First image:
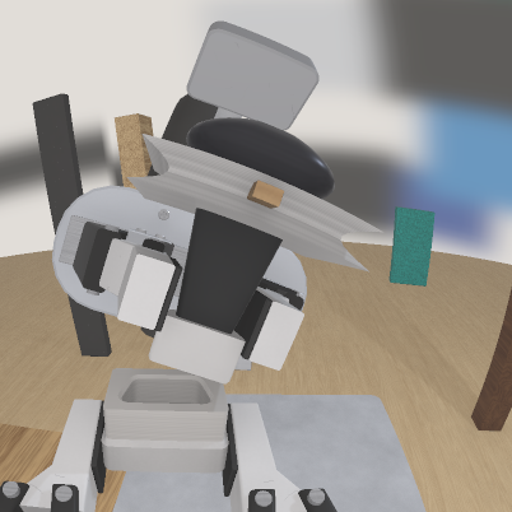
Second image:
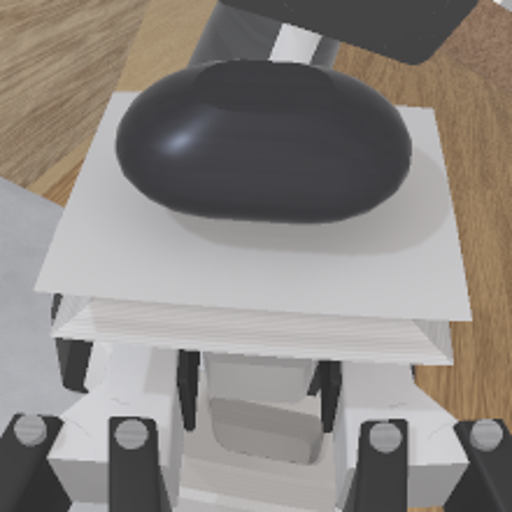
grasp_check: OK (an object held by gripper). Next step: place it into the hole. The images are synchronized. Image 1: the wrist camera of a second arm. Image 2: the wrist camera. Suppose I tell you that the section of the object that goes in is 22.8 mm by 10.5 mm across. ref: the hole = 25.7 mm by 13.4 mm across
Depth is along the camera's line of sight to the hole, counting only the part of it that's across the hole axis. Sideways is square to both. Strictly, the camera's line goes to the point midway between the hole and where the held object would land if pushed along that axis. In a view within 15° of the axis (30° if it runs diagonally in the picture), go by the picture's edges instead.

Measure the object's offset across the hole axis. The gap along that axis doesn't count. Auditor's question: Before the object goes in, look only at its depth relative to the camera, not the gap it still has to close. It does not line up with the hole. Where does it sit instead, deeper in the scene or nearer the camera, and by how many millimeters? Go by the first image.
Nearer the camera, 3.4 mm
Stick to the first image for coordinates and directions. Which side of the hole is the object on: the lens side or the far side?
the lens side
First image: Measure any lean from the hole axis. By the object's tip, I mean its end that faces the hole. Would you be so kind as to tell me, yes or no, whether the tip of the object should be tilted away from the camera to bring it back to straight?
Yes
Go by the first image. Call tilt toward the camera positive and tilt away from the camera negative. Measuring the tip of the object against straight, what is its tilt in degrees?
+10°
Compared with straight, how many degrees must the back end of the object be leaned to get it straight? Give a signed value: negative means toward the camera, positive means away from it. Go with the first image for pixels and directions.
-10°
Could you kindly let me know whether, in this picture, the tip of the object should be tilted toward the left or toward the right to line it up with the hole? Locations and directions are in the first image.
The tip should be tilted toward the right.
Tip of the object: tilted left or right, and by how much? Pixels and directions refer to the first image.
Left by 17°
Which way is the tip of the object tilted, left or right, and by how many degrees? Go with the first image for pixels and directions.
Left, 17 degrees
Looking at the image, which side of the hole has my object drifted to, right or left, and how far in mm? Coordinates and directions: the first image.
Right, 6.0 mm
